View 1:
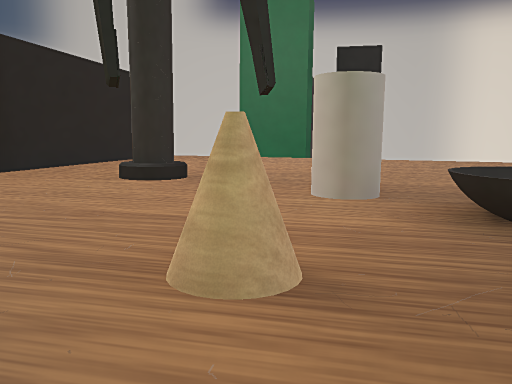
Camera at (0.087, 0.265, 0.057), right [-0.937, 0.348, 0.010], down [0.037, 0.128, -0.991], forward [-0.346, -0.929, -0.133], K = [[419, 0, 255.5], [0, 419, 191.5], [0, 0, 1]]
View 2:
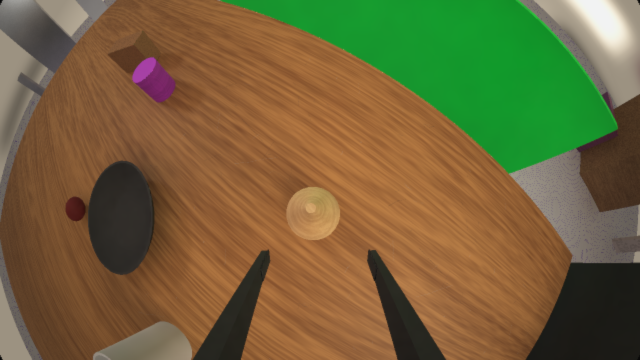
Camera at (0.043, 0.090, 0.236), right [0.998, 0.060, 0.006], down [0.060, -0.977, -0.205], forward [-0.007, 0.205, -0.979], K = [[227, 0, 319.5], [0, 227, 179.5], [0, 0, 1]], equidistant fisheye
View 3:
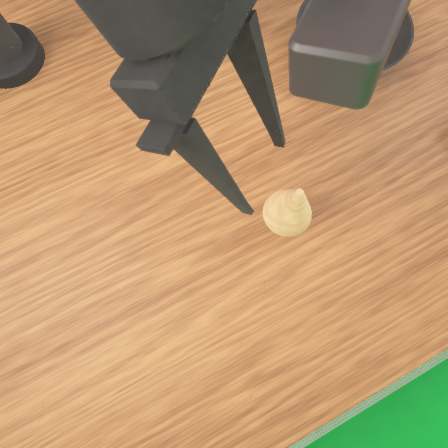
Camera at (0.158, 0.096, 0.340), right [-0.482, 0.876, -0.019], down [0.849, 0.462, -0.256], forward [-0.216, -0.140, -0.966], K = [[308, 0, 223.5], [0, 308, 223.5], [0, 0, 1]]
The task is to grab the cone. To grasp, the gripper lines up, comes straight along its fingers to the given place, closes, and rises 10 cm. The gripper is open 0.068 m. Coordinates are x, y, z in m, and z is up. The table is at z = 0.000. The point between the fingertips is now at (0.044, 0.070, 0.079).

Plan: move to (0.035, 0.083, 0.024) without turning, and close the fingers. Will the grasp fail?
Yes.

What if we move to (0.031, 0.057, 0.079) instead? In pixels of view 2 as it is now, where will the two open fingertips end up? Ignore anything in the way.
(251, 270) and (348, 272)

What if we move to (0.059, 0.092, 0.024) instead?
(300, 226) and (372, 225)
